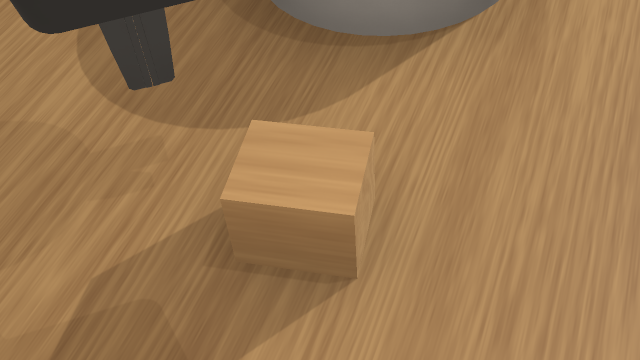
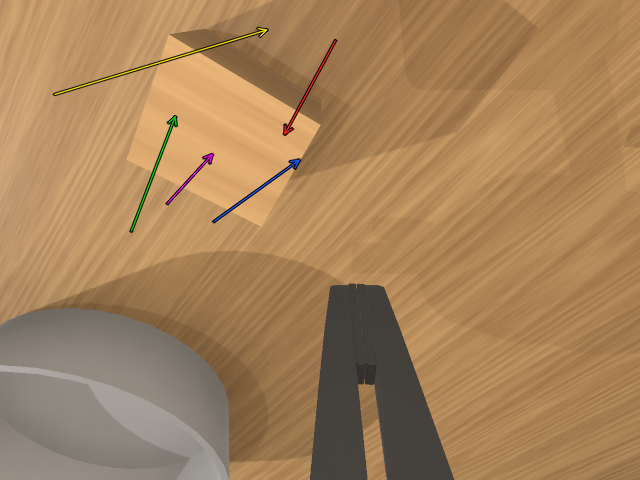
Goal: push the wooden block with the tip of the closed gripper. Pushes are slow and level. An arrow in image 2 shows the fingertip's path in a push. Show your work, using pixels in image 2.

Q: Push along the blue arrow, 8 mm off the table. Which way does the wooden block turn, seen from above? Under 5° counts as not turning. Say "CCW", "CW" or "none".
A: Center of mass: (233, 127)
Path: (213, 221) to (299, 160)
Looking along the push, its line passes 23 mm right of the center of mass.
Pushing on the right turns it counterclockwise.
Answer: CCW
